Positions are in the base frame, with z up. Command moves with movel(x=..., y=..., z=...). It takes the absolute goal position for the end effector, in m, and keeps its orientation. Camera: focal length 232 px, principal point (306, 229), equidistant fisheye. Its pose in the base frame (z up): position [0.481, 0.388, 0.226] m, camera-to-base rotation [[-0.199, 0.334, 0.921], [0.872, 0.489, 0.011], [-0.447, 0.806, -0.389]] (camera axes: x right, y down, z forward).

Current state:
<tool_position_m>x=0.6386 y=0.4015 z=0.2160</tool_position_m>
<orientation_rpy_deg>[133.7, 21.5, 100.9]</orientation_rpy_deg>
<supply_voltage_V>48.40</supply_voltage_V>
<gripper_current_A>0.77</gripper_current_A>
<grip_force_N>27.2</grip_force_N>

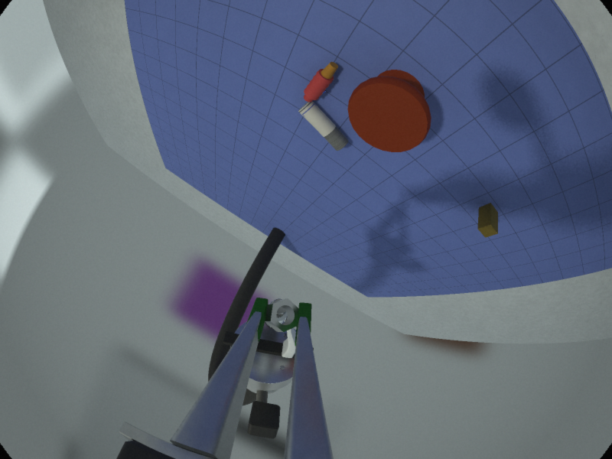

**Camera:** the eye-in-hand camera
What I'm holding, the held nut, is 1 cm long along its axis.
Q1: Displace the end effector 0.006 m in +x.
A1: movel(x=0.6446, y=0.4015, z=0.2160)

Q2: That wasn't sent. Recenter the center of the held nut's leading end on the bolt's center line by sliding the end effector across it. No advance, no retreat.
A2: movel(x=0.6399, y=0.3990, z=0.2078)
